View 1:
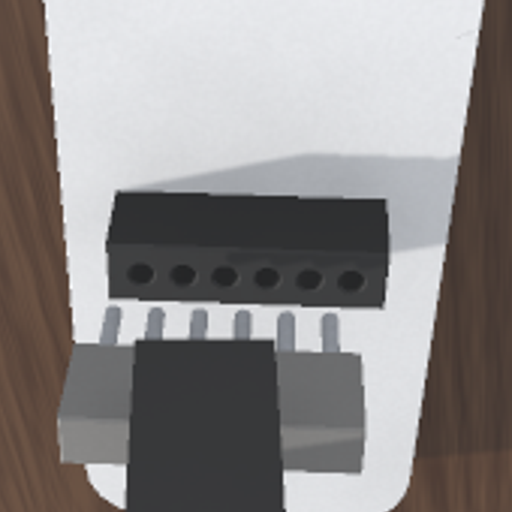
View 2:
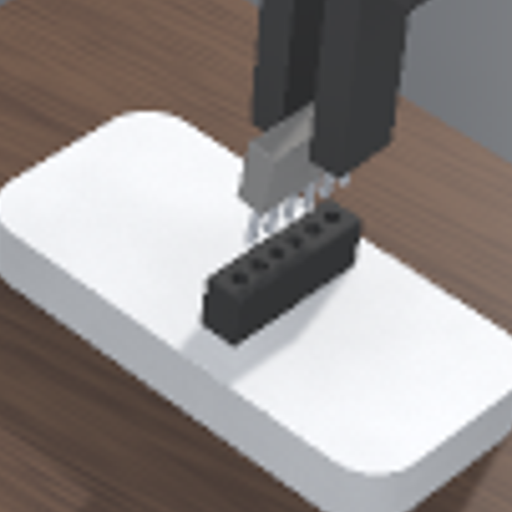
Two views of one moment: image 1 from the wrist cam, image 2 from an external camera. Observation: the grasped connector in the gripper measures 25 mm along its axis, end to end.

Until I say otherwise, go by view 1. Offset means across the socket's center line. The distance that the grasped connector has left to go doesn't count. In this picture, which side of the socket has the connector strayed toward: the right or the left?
It has strayed toward the left.

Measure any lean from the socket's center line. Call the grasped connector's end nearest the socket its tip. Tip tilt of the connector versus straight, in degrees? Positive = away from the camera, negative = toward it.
+5°

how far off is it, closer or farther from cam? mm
farther, 1 mm

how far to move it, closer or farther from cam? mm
closer, 1 mm
